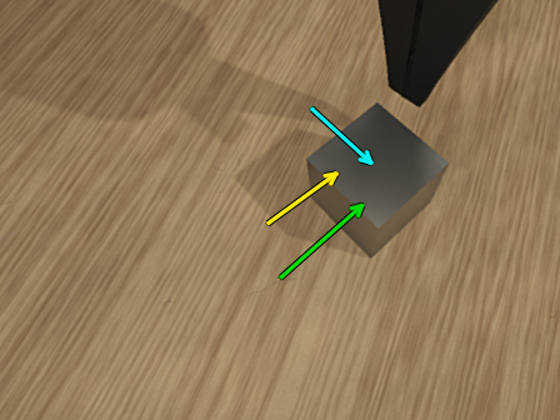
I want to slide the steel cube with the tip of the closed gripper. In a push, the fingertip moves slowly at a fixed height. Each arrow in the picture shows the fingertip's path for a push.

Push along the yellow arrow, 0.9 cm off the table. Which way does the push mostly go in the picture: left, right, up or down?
right

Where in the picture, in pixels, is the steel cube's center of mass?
(374, 182)

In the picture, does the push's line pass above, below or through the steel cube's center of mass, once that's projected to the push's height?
Above it

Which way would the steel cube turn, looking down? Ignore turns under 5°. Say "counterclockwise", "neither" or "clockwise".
clockwise
